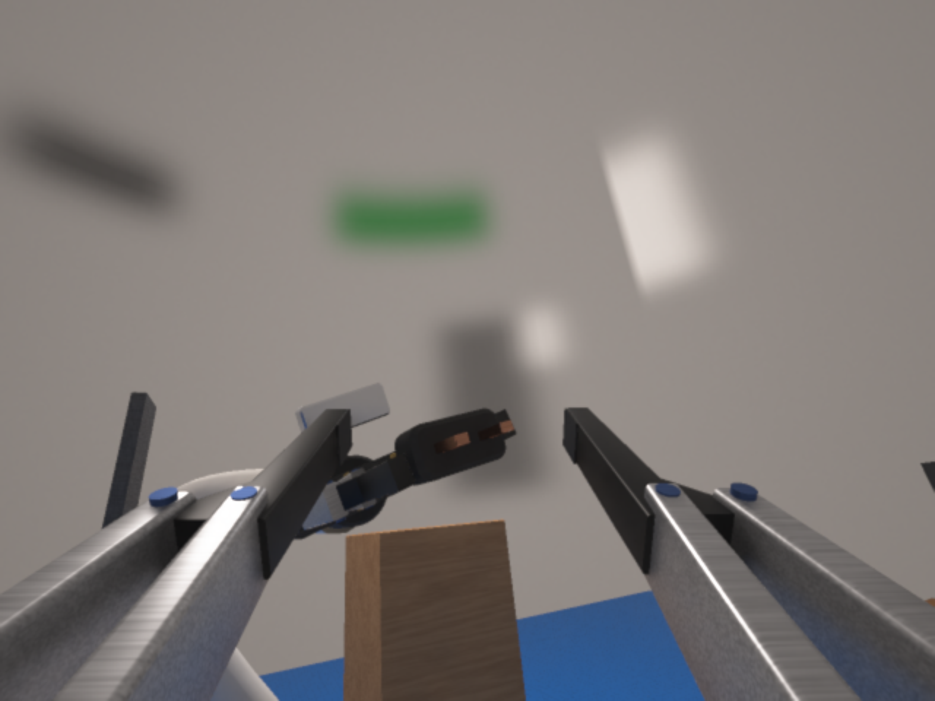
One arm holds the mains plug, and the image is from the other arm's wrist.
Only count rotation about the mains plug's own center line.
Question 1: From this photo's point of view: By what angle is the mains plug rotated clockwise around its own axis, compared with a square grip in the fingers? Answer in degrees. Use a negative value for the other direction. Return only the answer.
7
